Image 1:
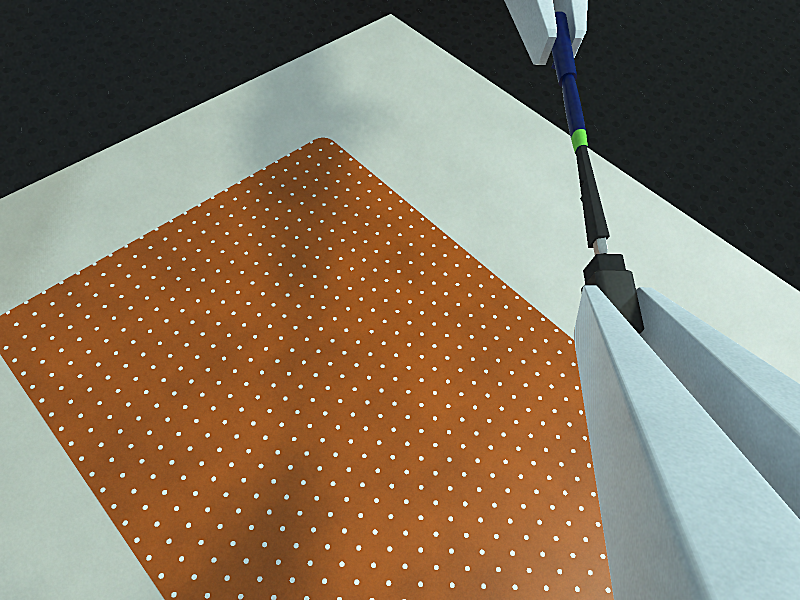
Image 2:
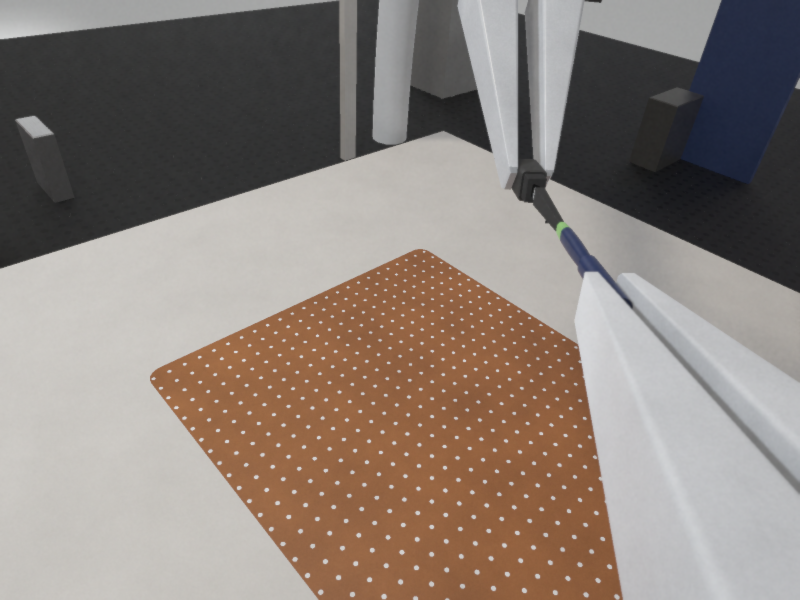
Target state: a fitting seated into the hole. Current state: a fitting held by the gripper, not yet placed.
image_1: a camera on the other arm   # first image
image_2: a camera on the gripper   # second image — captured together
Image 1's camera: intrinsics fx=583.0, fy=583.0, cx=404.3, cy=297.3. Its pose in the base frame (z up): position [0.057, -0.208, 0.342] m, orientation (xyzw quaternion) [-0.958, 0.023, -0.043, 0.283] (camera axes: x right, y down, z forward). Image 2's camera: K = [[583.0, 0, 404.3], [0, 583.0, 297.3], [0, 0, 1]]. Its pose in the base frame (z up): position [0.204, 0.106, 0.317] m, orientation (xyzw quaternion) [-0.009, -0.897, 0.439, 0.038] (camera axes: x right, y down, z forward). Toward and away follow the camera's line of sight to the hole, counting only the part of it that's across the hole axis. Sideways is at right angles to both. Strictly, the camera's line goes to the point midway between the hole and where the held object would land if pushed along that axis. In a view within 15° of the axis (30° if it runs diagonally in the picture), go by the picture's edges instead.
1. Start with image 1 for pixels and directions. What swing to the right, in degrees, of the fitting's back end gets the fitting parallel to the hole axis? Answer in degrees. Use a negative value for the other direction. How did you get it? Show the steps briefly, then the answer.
Tip at (601,255)
50 mm back along its center line: (576,123)
If it were straight, that would be at (575,123)
The difference has a component of 0.2 px to the right
At about 3.19 px/mm, that's 0.2 / 3.19 = 0.1 mm
Its back end leans asin(0.1 / 50) = 0° that way
=> 0
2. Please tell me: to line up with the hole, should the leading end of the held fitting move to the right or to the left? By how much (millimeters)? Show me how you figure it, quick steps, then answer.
Tip at (601,255), hole at (602,261)
Gap along the axis ≈ 2.1 mm
Pushed straight in, it lands at (602,262)
Its miss has a component of 0.4 px to the right
Scale that way ≈ 3.57 px/mm
Offset = 0.4 / 3.57 = 0.1 mm
=> 0.1 mm left
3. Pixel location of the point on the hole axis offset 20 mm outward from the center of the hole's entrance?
(591,204)
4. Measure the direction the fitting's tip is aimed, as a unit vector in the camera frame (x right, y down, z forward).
[0.03, 0.91, -0.41]
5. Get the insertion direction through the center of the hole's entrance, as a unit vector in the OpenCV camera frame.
[0.03, 0.91, -0.41]
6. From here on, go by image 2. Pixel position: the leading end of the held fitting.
(536,192)
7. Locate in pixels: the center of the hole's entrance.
(535,190)
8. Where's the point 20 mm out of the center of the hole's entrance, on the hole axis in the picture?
(547,207)
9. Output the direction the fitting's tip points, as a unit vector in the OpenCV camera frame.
[-0.03, -0.48, 0.87]
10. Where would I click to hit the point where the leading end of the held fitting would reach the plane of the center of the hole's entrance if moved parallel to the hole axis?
(535,191)
